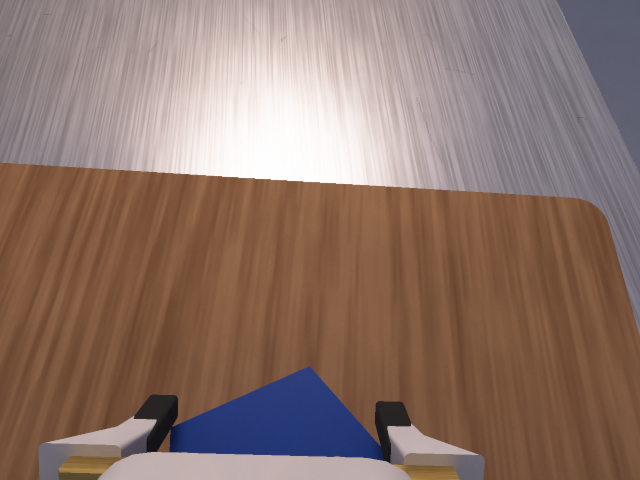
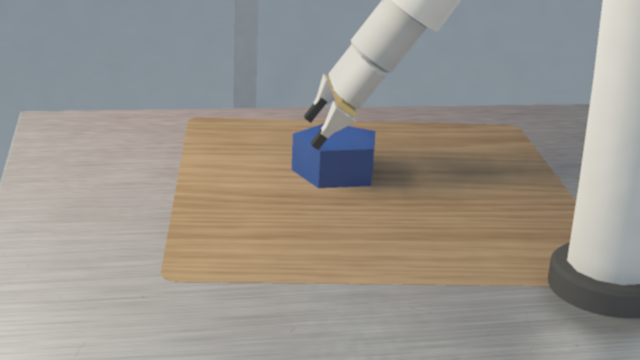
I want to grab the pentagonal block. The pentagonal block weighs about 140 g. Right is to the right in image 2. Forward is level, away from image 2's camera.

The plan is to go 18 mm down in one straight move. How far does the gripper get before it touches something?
About 6 mm
